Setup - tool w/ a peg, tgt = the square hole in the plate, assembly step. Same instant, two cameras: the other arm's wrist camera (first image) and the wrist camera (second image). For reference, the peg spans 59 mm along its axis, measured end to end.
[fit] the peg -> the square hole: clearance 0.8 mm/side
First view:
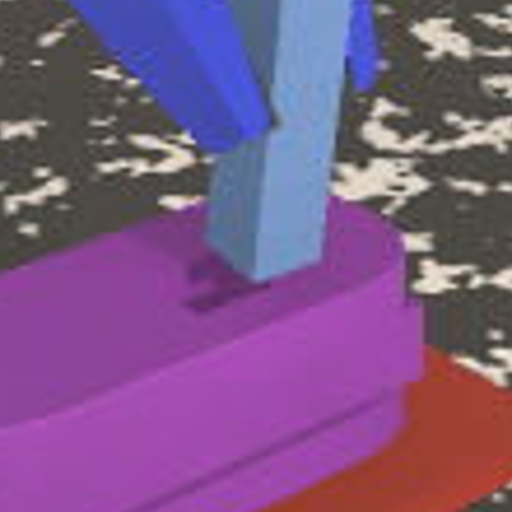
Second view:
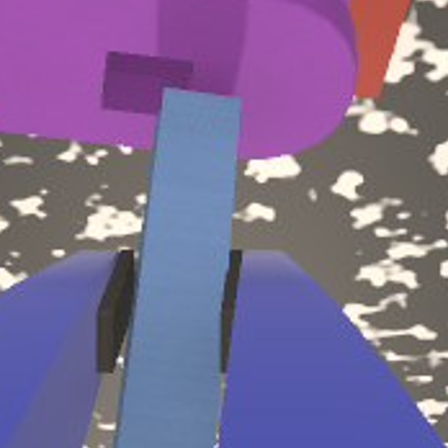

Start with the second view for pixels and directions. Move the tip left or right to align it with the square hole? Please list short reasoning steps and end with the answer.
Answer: Tip at (197, 112), square hole at (146, 85)
Gap along the axis ≈ 2.7 mm
Pushed straight in, it lands at (198, 98)
Its miss has a component of 53.2 px right
Scale that way ≈ 6.47 px/mm
Offset = 53.2 / 6.47 = 8.2 mm
Answer: left

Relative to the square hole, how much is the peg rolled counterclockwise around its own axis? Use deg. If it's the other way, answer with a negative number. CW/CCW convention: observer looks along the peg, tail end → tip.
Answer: -3

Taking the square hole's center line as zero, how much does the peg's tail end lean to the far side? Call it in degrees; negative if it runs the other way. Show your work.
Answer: Tip at (197, 112)
30 mm back along its center line: (176, 309)
If it were straight, that would be at (179, 291)
The difference has a component of 21.5 px to the far side
At about 4.29 px/mm, that's 21.5 / 4.29 = 5.0 mm
Its tail end leans asin(5.0 / 30) = 10° that way, so its tip points to the near side
Answer: 10

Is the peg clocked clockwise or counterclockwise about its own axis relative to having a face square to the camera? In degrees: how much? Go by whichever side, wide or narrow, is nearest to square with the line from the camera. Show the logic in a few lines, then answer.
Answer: Across its tip, its midline runs from (159, 107) to (234, 117)
Square to the camera, that would run from (159, 109) to (234, 116)
So it's rolled about 5° clockwise
Answer: clockwise, 5°

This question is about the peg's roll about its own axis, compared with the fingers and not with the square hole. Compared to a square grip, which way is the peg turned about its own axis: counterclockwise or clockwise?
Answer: clockwise

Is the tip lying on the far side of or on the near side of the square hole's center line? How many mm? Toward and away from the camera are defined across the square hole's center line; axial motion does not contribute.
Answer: far side, 1.7 mm

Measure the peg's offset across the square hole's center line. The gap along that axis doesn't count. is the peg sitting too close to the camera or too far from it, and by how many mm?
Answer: too far from the camera, 1.7 mm
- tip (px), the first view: (262, 250)
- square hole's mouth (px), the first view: (209, 282)
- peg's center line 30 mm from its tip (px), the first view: (282, 66)
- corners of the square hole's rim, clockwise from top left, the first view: (142, 280), (218, 251), (276, 284), (199, 315)
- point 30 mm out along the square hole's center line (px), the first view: (201, 84)
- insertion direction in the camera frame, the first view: [-0.01, 0.90, 0.44]
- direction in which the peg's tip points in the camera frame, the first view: [-0.13, 0.83, 0.54]
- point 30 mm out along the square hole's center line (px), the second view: (120, 259)
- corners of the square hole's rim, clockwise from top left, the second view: (106, 50), (194, 61), (184, 118), (100, 108)
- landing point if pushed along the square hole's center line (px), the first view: (263, 267)
